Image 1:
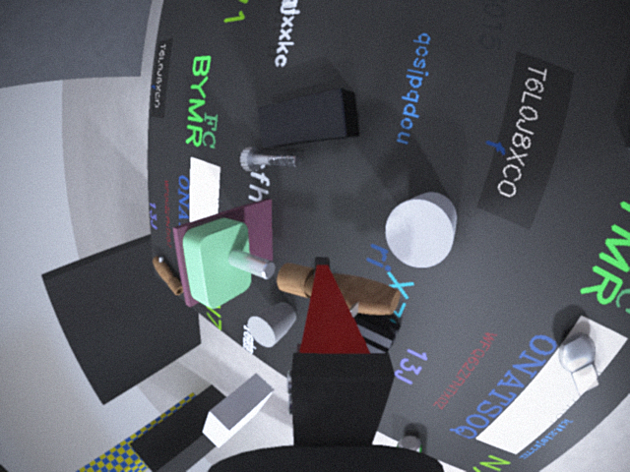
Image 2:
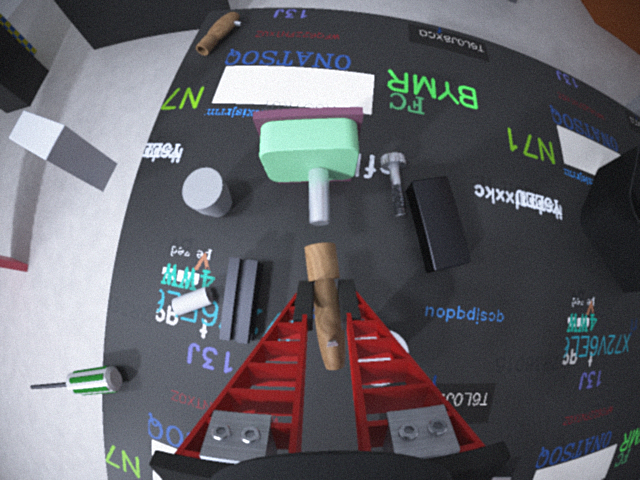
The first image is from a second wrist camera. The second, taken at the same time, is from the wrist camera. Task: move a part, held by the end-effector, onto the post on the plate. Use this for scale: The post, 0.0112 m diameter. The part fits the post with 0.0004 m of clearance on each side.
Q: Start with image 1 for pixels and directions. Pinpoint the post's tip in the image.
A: (269, 270)
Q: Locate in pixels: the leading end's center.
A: (285, 276)
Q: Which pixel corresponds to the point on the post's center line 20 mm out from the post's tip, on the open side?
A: (297, 280)
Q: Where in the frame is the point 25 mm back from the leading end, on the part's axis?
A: (324, 286)
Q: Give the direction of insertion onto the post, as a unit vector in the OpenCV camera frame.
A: [-0.84, -0.22, 0.49]
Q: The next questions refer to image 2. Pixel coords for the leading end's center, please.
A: (320, 245)
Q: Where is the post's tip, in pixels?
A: (319, 223)
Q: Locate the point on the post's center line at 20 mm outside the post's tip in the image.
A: (320, 260)
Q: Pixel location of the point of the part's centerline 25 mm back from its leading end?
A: (326, 293)
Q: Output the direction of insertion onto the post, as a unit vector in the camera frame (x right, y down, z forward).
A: [-0.02, -0.98, 0.19]
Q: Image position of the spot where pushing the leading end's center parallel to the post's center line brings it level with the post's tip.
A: (319, 223)
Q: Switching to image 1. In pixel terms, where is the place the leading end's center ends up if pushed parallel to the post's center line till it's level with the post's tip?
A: (269, 270)
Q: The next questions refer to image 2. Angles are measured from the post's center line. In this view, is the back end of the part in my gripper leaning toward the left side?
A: No
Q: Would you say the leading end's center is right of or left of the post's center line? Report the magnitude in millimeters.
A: 0.3 mm left
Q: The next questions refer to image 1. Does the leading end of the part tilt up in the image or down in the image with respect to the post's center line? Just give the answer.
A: Down
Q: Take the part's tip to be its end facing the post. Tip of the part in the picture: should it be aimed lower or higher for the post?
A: higher
